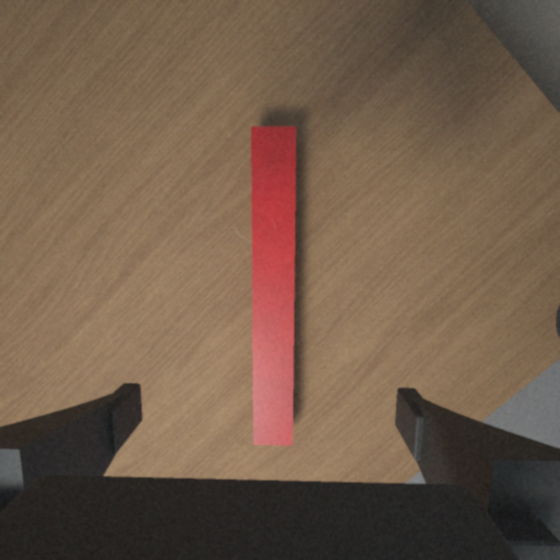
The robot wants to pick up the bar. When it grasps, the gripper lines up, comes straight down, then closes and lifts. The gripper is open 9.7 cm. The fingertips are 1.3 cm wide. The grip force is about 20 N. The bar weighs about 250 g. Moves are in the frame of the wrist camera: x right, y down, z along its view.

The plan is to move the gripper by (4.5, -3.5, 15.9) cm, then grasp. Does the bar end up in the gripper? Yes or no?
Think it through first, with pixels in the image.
Open fingertips: (271, 293) and (381, 294)
Their height above the table: 1.8 cm
Way in: a finger hits the bar at (262, 287).
Answer: No

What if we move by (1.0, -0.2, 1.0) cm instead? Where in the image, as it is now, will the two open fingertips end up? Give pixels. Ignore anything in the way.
(176, 386) and (409, 390)

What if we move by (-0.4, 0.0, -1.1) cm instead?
(118, 413) and (396, 419)
